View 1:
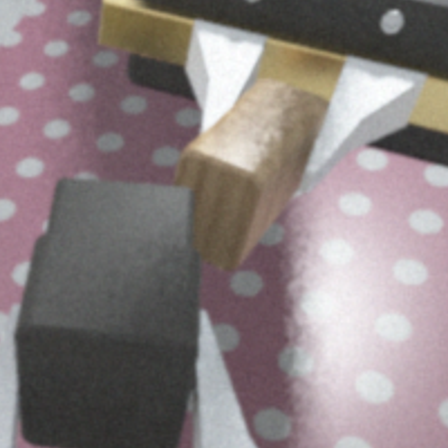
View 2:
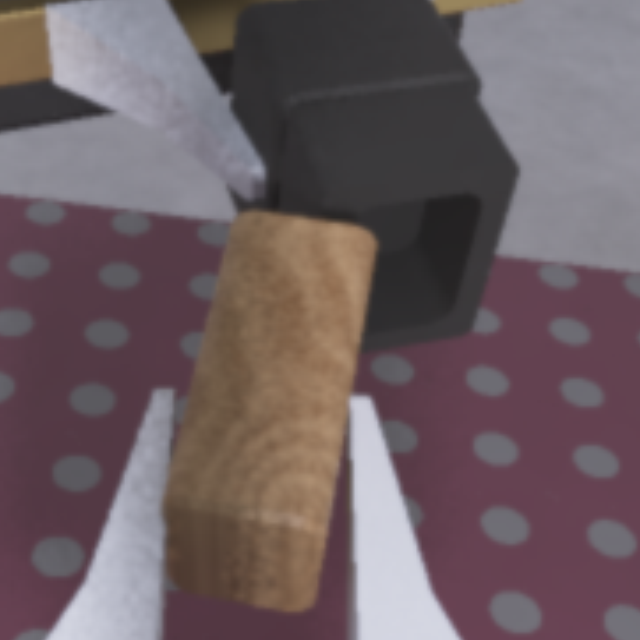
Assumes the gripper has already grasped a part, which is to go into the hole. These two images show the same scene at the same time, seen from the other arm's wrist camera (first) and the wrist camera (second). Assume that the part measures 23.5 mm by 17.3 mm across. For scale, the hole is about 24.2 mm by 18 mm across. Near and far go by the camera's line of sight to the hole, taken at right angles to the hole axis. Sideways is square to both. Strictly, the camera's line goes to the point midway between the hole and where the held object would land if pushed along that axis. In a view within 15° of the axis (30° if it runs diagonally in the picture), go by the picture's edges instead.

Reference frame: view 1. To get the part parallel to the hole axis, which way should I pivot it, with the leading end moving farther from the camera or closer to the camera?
Farther
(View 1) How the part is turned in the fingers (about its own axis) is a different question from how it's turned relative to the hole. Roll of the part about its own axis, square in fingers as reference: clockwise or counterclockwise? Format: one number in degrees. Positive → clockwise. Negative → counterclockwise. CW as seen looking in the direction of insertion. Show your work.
Across its leading end, its midline runs from (172, 199) to (244, 229)
Square in the fingers, that would run from (172, 200) to (244, 229)
So it's rolled about 0°
Final answer: 0
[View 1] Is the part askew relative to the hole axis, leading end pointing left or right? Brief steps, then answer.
Leading end at (207, 214)
30 mm back along its center line: (264, 151)
If it were straight, that would be at (209, 124)
The difference has a component of 57.9 px right
At about 4.64 px/mm, that's 57.9 / 4.64 = 12.5 mm
Its rear end leans asin(12.5 / 30) = 25° that way, so its leading end points left
Final answer: Left
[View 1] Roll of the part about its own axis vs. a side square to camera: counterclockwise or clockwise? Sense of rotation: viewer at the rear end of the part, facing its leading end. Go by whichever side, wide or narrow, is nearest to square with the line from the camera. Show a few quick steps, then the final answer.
Across its leading end, its midline runs from (172, 199) to (244, 229)
Square to the camera, that would run from (178, 188) to (237, 240)
So it's rolled about 23° clockwise
Final answer: Clockwise
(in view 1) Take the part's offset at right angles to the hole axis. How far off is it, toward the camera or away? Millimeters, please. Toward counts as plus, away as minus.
+5.5 mm
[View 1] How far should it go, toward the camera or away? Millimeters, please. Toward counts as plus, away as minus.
-5.5 mm
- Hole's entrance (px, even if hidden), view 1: (120, 245)
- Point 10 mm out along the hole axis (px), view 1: (124, 212)
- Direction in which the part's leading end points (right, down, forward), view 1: [-0.54, 0.56, -0.63]
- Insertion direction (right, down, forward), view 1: [-0.14, 0.76, -0.64]
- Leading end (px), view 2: (300, 276)
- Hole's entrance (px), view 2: (404, 269)
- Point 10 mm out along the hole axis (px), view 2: (430, 323)
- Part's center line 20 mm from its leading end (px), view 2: (272, 409)
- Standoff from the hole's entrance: 4.4 mm
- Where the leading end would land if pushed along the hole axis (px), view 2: (290, 252)
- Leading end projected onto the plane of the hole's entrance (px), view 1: (207, 229)
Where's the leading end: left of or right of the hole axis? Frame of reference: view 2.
Left
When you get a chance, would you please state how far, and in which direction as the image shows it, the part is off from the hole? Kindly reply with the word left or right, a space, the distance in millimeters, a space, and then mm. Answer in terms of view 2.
left 12.5 mm
